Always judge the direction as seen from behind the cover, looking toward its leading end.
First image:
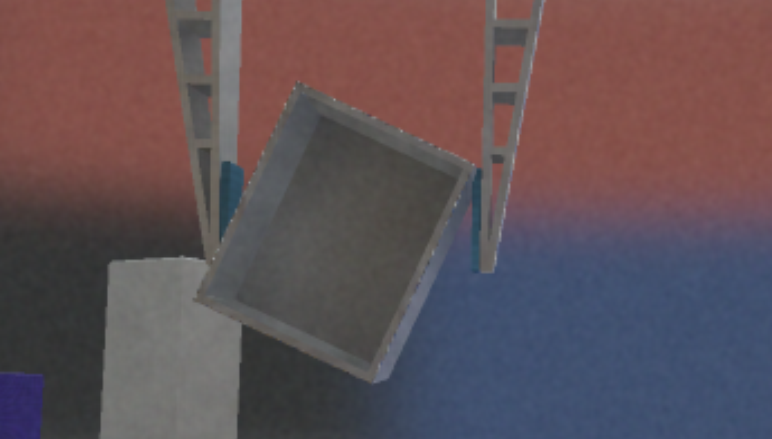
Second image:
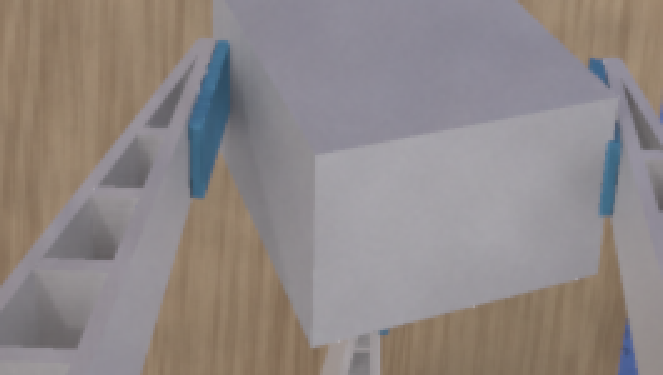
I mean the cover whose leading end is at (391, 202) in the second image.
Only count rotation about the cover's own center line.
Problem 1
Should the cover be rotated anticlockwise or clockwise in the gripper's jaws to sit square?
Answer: Clockwise
